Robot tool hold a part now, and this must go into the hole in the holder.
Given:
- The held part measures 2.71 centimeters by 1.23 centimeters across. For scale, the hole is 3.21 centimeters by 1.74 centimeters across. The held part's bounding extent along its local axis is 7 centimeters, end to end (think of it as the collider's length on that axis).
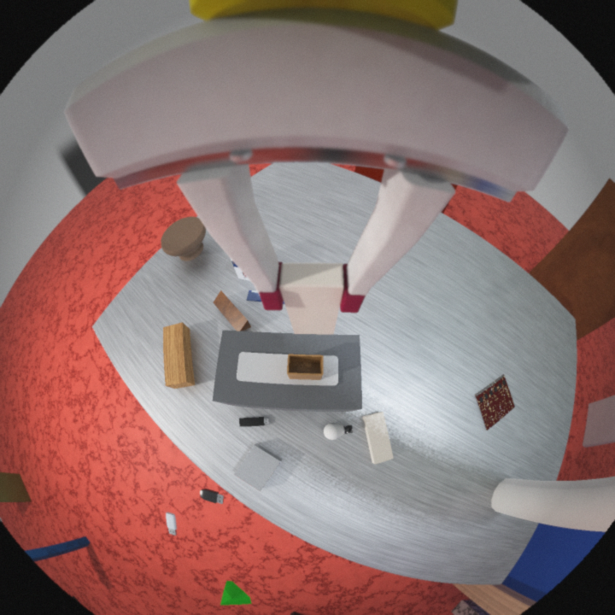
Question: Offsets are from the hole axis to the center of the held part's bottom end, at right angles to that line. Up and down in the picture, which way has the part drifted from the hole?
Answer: Up
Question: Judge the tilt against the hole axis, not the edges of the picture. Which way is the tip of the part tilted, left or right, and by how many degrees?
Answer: Right, 3 degrees
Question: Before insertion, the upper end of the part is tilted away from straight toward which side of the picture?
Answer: Left
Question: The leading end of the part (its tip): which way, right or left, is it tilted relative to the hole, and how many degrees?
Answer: Right, 3°
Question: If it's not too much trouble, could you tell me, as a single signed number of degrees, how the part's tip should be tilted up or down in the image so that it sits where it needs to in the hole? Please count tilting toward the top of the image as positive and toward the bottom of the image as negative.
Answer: -4°
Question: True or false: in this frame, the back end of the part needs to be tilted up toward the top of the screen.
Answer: True
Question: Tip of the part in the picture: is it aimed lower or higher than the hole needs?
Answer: higher
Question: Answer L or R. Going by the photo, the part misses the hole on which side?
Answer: R
